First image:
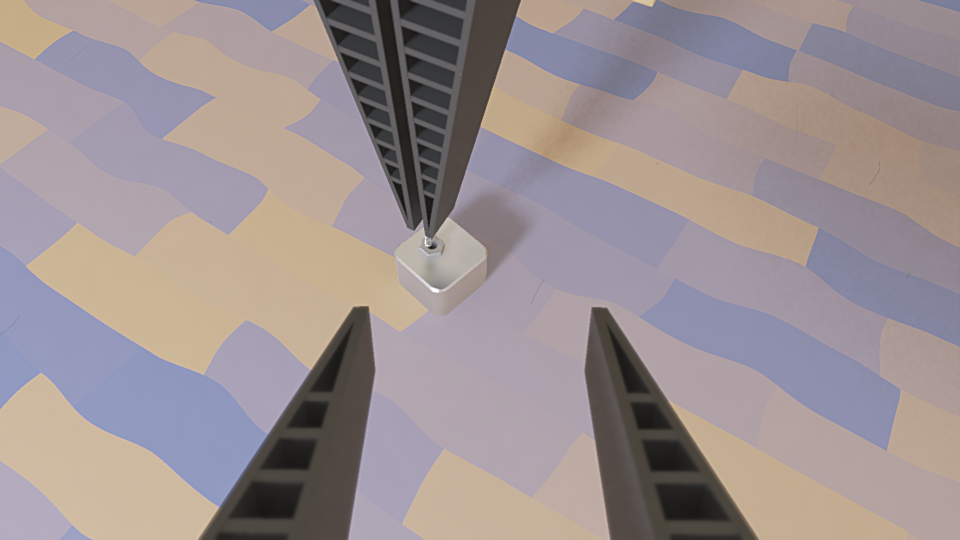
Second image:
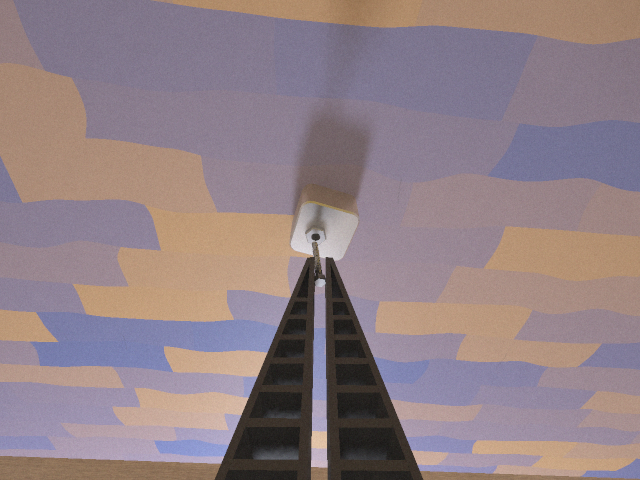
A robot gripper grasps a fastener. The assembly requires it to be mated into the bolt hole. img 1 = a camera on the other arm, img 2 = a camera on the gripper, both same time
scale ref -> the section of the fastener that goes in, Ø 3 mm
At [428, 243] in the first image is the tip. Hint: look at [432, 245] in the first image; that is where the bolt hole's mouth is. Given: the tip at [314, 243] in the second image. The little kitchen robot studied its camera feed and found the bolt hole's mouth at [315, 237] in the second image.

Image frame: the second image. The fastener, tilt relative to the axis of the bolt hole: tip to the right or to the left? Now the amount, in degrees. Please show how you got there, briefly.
Tip at [314, 243]
20 mm back along its center line: [318, 271]
If it were straight, that would be at [313, 271]
The difference has a component of 4.9 px to the right
At about 2.43 px/mm, that's 4.9 / 2.43 = 2.0 mm
Its tail end leans asin(2.0 / 20) = 6° that way, so its tip points to the left
Final answer: 6 degrees left
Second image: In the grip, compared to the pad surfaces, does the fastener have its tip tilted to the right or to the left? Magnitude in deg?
6 degrees left
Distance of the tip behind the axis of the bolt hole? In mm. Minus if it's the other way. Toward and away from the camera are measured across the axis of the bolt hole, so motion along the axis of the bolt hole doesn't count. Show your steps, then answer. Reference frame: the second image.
The second image: tip at [314, 243], bolt hole at [315, 237]
The first image: tip at [428, 243], bolt hole at [432, 245]
Let g be the gap along the axis, d the offset away from the second image's camera, and s the offset to the right in the second image
s ≈ -0.5 mm
In the second image it looks 3.2 mm out along the axis: 0.56 g + 0.83 d = 3.2
In the first image it looks 0.7 mm out along the axis: 0.58 g - 0.68 d - 0.45 s = 0.7
Solving: g = 3.0 mm, d = 1.8 mm
Final answer: 1.8
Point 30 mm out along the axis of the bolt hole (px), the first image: [429, 195]
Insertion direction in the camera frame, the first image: [-0.03, 0.55, 0.83]
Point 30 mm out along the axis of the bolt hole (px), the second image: [314, 279]
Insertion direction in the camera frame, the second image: [0.00, -0.56, 0.83]
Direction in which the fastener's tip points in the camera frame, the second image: [-0.10, -0.57, 0.82]
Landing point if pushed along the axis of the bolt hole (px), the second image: [314, 240]
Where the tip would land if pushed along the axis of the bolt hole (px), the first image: [428, 247]
